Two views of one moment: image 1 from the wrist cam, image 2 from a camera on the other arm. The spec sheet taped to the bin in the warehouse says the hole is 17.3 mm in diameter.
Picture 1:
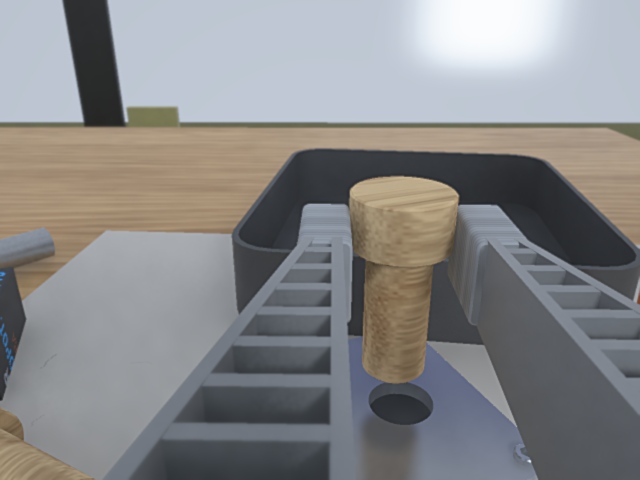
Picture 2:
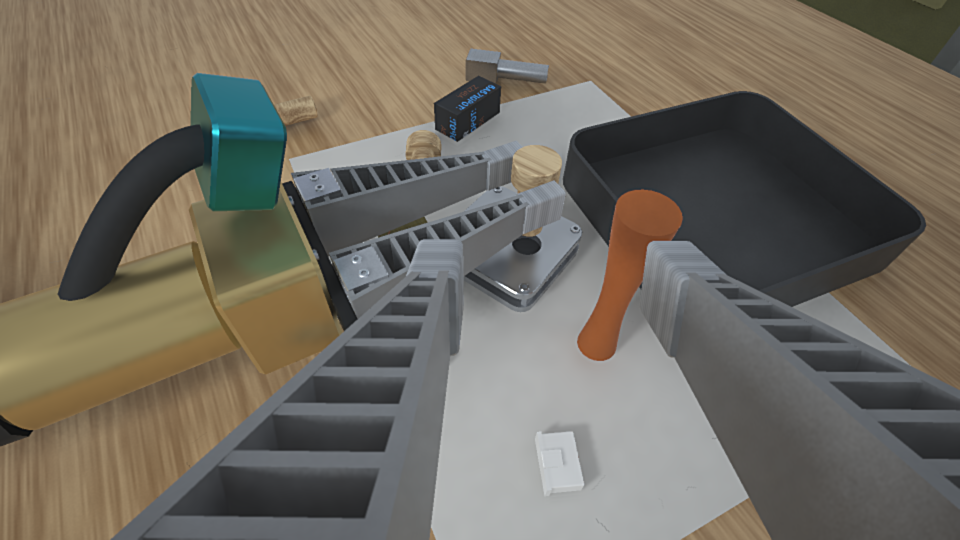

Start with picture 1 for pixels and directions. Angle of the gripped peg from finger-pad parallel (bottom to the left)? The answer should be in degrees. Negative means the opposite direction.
0
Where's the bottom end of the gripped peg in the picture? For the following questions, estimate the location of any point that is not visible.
(392, 365)
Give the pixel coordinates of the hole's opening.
(400, 401)
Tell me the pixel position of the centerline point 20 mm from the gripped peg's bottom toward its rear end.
(396, 298)
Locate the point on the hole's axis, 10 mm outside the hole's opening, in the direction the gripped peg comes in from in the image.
(402, 371)
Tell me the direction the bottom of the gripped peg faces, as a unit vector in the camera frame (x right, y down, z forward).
[0.00, 0.92, 0.39]
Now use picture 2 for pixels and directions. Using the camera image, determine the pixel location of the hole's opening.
(526, 243)
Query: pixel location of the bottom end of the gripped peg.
(528, 227)
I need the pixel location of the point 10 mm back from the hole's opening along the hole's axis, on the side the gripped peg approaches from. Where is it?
(528, 231)
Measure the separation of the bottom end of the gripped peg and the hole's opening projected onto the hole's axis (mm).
10.8 mm
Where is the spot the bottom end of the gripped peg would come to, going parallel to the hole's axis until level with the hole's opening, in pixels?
(526, 239)
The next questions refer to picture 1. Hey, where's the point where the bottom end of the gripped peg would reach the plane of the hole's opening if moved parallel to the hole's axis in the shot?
(390, 398)
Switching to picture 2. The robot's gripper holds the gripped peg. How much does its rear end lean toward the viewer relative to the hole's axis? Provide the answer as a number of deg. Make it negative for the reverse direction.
0
